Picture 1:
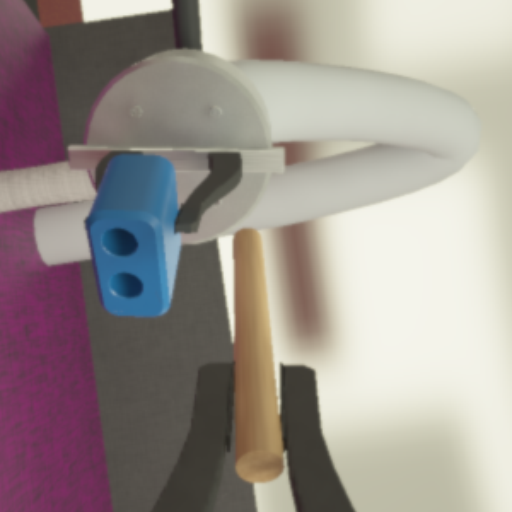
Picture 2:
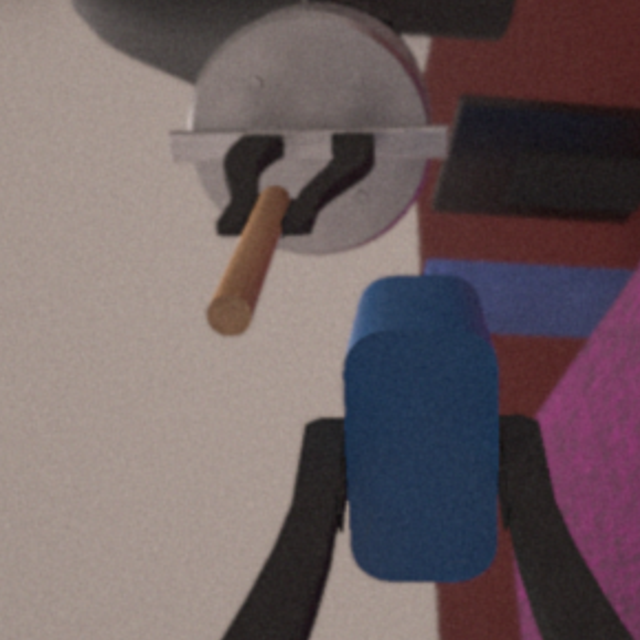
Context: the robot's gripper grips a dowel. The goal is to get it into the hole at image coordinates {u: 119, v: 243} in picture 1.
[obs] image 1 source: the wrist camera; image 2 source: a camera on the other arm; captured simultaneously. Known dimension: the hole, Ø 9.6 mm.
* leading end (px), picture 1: (247, 240)
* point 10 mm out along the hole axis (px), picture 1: (112, 266)
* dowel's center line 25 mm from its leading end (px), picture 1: (250, 293)
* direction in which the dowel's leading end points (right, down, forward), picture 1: [-0.01, -0.54, 0.84]
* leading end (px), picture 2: (229, 316)
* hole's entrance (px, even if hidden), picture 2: (427, 325)
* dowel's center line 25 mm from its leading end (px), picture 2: (248, 266)
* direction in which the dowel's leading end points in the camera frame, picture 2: [0.03, 0.37, -0.93]
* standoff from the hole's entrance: 0.6 mm
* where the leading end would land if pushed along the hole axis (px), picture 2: (228, 317)
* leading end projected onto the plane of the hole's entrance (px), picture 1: (247, 239)
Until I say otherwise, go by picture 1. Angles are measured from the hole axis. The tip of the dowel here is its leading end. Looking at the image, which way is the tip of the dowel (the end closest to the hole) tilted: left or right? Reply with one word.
left
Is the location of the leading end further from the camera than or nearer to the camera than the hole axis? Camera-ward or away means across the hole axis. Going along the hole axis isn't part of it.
nearer
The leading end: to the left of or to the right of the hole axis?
right
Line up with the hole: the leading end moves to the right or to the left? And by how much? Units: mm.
33.8 mm left
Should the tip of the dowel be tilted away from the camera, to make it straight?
No
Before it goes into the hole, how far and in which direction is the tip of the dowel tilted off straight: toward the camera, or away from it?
7° away from the camera
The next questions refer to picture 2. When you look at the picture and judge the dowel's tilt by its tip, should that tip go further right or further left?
The tip should go further left.
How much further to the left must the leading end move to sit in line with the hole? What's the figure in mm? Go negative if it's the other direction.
-33.3
